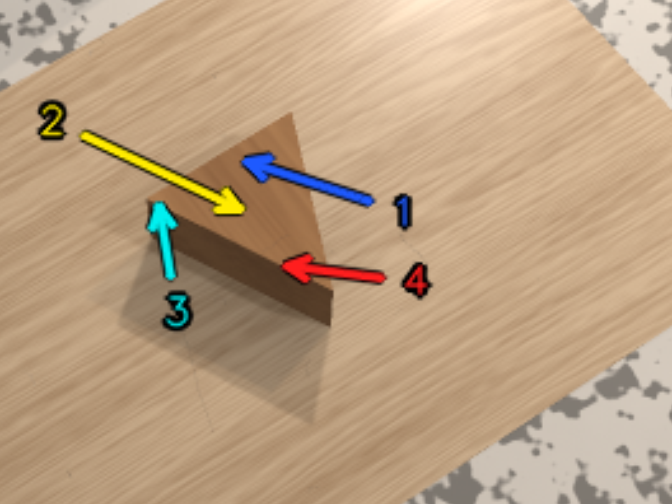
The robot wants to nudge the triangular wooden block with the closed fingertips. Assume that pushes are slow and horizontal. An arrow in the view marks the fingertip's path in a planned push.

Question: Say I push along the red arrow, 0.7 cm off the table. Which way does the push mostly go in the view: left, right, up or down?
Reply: left

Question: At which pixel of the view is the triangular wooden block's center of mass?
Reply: (256, 218)

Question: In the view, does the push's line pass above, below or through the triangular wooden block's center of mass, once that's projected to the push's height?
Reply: Below it

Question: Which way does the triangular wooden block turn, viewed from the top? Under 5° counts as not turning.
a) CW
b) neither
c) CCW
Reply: a
